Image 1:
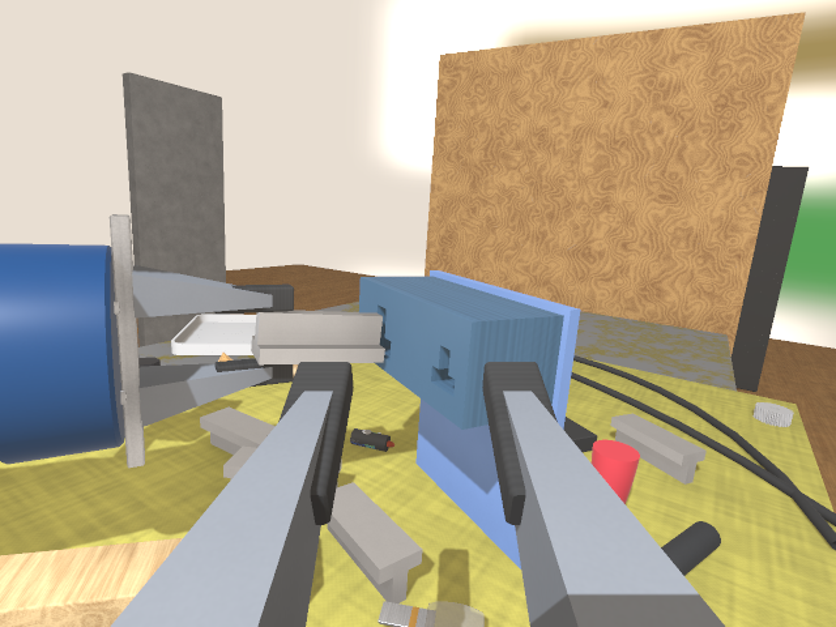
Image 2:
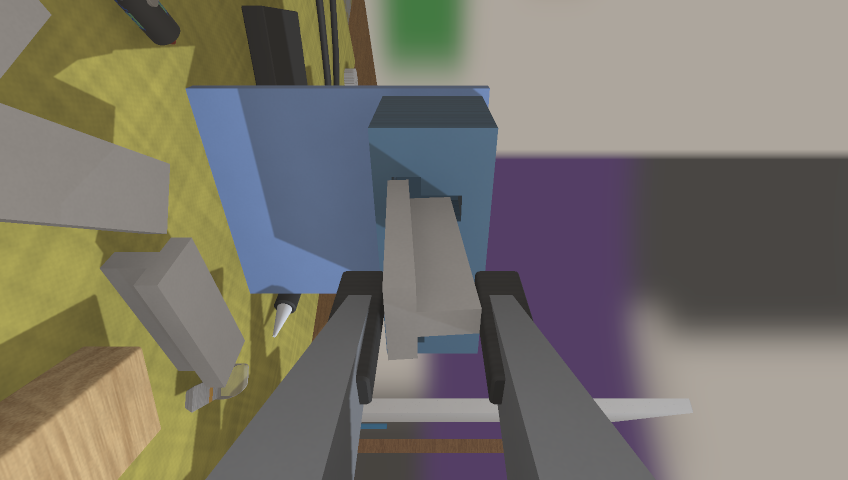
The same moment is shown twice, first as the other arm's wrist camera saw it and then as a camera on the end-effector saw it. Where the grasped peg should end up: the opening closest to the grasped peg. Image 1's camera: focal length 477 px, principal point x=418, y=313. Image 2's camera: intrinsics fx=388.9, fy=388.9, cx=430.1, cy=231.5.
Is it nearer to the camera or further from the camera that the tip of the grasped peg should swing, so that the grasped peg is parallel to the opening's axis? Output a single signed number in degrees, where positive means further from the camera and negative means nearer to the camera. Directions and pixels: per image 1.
0

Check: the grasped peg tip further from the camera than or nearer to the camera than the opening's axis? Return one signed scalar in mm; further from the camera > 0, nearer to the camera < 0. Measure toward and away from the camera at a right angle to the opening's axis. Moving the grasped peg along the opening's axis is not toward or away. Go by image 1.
+2

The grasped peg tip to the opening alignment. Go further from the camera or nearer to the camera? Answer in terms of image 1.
Nearer

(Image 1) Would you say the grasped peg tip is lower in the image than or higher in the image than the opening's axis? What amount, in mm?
Lower, 2 mm

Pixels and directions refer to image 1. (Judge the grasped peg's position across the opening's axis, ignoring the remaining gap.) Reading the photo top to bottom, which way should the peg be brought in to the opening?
Toward the top

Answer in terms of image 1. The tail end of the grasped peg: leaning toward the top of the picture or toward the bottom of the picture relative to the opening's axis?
Up

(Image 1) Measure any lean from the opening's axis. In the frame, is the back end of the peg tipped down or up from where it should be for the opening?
up

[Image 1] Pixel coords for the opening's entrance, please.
x=380, y=330

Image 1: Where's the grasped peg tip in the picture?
x=377, y=335

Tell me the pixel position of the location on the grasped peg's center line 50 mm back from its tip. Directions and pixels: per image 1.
x=272, y=334

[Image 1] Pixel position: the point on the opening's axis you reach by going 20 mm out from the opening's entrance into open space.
x=341, y=333

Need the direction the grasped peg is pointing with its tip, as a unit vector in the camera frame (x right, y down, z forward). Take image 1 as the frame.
[0.88, 0.03, 0.48]

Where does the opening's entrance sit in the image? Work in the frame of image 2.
x=427, y=208

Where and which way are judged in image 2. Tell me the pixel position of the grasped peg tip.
x=419, y=207

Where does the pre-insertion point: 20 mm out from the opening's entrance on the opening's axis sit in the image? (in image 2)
x=426, y=239

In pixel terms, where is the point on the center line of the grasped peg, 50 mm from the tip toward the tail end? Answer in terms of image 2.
x=431, y=303

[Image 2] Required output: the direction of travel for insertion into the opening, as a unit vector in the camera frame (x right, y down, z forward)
[0.00, -0.52, 0.85]

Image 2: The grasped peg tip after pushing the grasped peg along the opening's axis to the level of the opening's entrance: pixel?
x=419, y=206

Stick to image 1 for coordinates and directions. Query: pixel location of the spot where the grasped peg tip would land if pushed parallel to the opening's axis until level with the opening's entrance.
x=379, y=335
